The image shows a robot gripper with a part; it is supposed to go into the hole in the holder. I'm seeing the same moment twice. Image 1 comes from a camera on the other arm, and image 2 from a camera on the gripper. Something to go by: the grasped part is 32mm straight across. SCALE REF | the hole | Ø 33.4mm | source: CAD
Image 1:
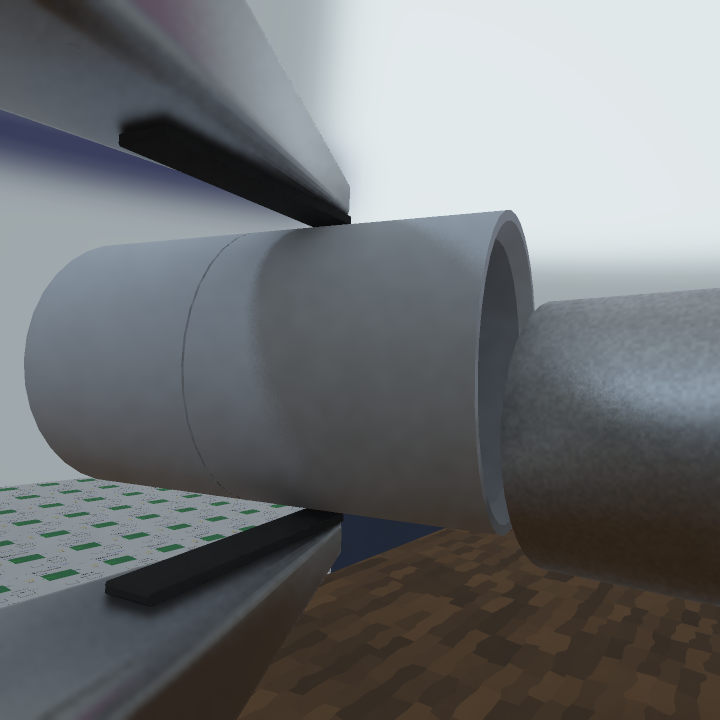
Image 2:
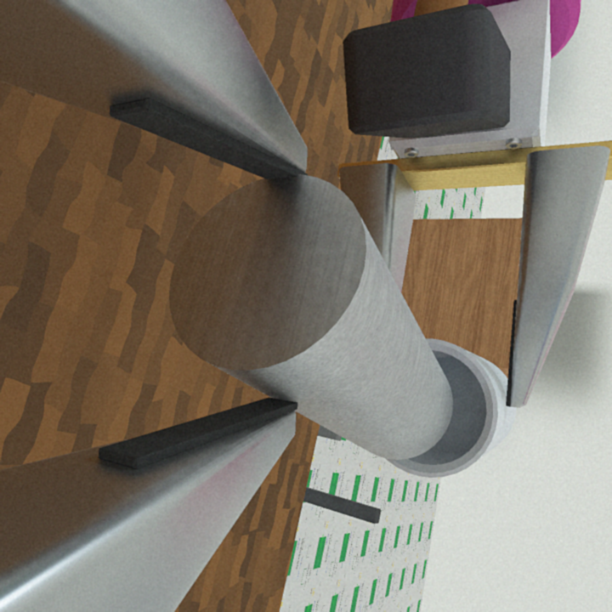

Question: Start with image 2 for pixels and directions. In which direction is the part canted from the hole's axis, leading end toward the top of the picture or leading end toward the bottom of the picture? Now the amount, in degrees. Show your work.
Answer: Leading end at (395, 402)
50 mm back along its center line: (339, 345)
If it were straight, that would be at (323, 405)
The difference has a component of 60.0 px toward the top of the picture
At about 4.95 px/mm, that's 60.0 / 4.95 = 12.1 mm
Its tail end leans asin(12.1 / 50) = 14° that way, so its leading end points toward the bottom of the picture
=> down, 14 degrees
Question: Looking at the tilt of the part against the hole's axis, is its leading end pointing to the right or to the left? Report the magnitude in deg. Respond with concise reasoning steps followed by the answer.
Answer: Leading end at (395, 402)
50 mm back along its center line: (339, 345)
If it were straight, that would be at (323, 405)
The difference has a component of 13.5 px to the right
At about 4.5 px/mm, that's 13.5 / 4.5 = 3.0 mm
Its tail end leans asin(3.0 / 50) = 3° that way, so its leading end points to the left
=> left, 3 degrees
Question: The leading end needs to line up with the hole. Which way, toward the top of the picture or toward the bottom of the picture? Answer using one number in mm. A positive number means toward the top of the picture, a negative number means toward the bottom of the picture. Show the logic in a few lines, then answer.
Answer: Leading end at (395, 402), hole at (425, 406)
Gap along the axis ≈ 5.7 mm
Pushed straight in, it lands at (401, 402)
Its miss has a component of 3.9 px toward the top of the picture
Scale that way ≈ 3.45 px/mm
Offset = 3.9 / 3.45 = 1.1 mm
=> -1.1
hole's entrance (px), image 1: (512, 372)
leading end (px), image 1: (558, 432)
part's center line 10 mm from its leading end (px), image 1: (648, 438)
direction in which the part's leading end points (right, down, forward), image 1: [-0.78, 0.02, 0.63]
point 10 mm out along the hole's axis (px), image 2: (416, 407)
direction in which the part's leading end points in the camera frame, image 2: [0.38, 0.40, 0.84]
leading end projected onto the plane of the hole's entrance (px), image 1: (511, 429)
